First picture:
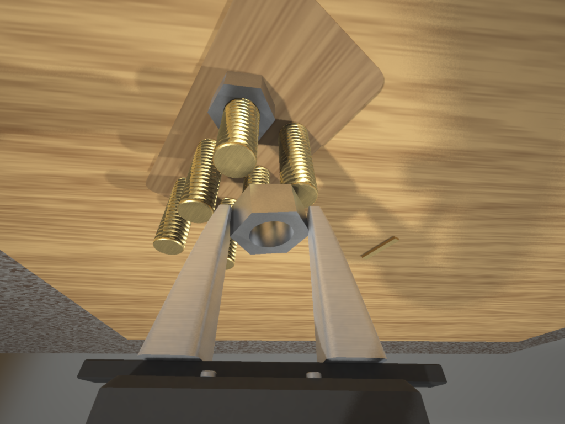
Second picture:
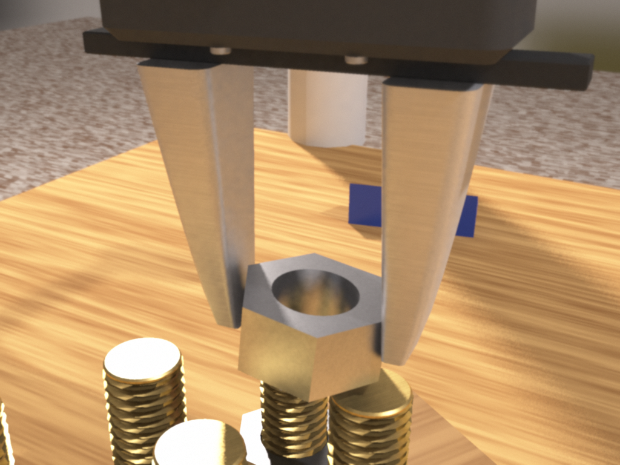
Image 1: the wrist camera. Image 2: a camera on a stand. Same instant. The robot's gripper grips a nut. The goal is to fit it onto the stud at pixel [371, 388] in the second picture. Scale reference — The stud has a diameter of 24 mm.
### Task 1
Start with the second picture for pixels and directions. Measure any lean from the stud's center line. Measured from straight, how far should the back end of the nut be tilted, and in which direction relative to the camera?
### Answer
2.4°, away from the camera

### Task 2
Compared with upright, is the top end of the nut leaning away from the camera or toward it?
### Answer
toward

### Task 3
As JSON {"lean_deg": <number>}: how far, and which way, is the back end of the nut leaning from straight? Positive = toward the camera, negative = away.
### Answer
{"lean_deg": 2.4}

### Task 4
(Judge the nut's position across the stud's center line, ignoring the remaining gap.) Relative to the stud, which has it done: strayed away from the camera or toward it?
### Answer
away

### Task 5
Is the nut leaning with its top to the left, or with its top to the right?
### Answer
Top to the right

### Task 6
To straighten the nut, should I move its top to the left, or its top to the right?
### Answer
Top to the left

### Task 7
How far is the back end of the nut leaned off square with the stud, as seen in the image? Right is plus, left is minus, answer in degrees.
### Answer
5.5°

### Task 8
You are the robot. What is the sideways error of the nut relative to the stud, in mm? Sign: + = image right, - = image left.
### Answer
-18.3 mm

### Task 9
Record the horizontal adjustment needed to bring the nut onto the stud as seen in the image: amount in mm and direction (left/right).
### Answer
18.3 mm right
